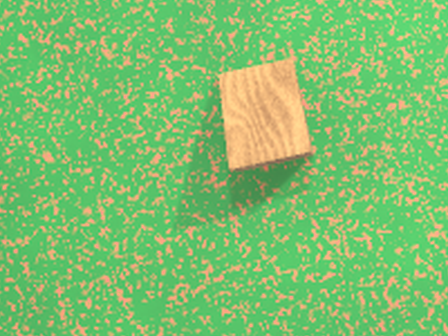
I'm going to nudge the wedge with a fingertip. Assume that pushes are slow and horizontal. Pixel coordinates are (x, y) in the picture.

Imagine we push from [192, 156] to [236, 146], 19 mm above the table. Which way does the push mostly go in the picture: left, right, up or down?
right

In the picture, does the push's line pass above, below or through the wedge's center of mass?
Below it

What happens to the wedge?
It slides, and turns counterclockwise by about 10° (seen from above).
